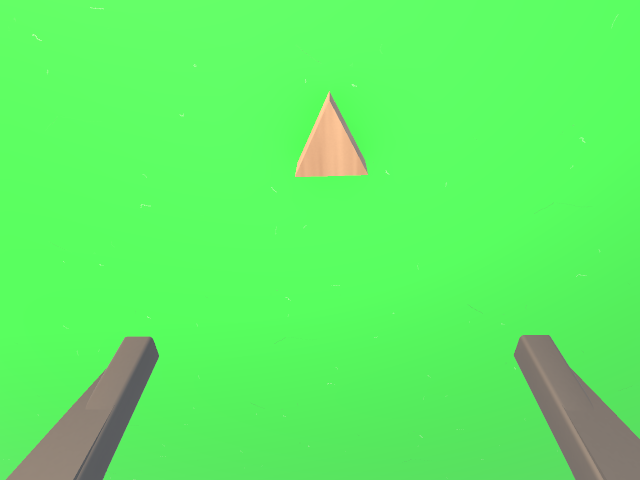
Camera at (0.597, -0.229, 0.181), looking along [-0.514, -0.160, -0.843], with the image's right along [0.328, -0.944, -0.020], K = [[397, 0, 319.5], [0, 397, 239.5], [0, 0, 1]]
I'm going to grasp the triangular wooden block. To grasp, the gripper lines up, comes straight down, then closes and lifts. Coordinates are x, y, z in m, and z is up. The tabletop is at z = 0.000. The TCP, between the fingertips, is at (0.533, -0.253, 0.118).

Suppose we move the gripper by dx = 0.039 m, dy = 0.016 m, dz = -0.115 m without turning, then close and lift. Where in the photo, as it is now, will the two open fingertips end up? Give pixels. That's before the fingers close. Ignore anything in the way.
(231, 64) and (427, 59)

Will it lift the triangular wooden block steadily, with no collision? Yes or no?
No
